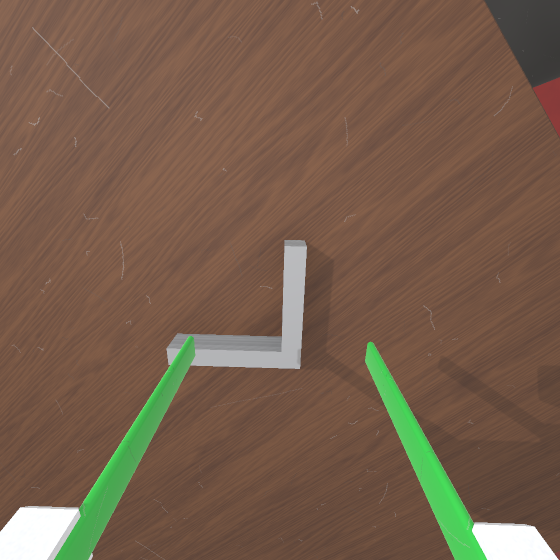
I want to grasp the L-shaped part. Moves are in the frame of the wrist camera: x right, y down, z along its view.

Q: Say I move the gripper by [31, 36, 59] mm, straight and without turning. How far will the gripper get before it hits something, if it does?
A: All the way

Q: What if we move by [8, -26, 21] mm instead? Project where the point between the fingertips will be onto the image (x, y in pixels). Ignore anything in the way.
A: [294, 293]

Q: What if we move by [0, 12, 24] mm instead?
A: [280, 359]
